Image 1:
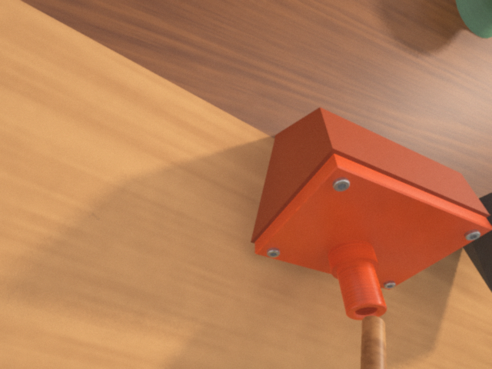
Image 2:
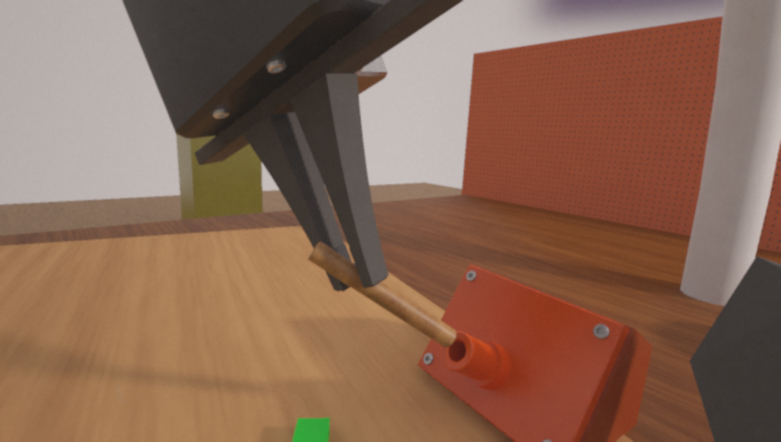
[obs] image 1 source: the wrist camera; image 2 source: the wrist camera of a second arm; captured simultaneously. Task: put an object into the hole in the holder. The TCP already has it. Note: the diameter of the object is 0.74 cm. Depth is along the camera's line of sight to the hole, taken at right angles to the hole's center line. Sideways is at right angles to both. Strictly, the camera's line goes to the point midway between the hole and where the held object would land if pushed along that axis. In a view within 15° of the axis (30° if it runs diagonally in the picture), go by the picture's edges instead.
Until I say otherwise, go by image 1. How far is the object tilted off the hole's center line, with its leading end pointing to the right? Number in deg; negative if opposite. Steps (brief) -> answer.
Leading end at [373, 323]
10 mm back along its center line: [373, 349]
If it were straight, that would be at [382, 354]
The difference has a component of 7.1 px to the left
At about 3.27 px/mm, that's 7.1 / 3.27 = 2.2 mm
Its rear end leans asin(2.2 / 10) = 13° that way, so its leading end points to the right
Answer: 13

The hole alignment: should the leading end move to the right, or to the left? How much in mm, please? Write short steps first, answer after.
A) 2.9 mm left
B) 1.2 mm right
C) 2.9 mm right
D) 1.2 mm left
Leading end at [373, 323], hole at [366, 312]
Gap along the axis ≈ 5.0 mm
Pushed straight in, it lands at [369, 309]
Its miss has a component of 3.6 px to the right
Scale that way ≈ 2.92 px/mm
Offset = 3.6 / 2.92 = 1.2 mm
Answer: D

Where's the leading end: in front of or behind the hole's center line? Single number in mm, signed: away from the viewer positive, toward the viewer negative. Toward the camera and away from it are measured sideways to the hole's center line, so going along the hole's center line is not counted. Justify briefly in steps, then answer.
Image 1: leading end at [373, 323], hole at [366, 312]
Image 2: leading end at [449, 338], hole at [455, 350]
Let g be the gap along the axis, d the offset away from image 1's camera, and s the offset to the right in image 1
s ≈ 1.2 mm
In image 1 it looks 3.6 mm out along the axis: 0.93 g + 0.37 d = 3.6
In image 2 it looks -2.9 mm across the axis (down is positive): 0.76 d - 0.65 s = -2.9
Solving: g = 5.0 mm, d = -2.8 mm
Answer: -2.8

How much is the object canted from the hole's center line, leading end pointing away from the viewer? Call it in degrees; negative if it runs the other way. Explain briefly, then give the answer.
If it were straight, the object would be seen about 70° from end-on
It's seen about 50° from end-on
Its rear end leans 70 - 50 = 20° toward the viewer, so its leading end points away from the viewer
Answer: 20
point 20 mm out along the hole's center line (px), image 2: [422, 335]
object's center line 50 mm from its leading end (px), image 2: [336, 265]
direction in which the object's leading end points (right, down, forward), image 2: [0.79, 0.57, 0.22]
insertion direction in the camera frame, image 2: [0.65, 0.46, 0.60]
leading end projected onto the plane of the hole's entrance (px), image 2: [457, 342]

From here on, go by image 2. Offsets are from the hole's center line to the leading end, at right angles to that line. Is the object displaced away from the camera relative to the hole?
Yes

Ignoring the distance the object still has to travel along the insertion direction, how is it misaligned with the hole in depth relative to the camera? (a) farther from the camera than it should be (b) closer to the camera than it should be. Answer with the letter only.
a
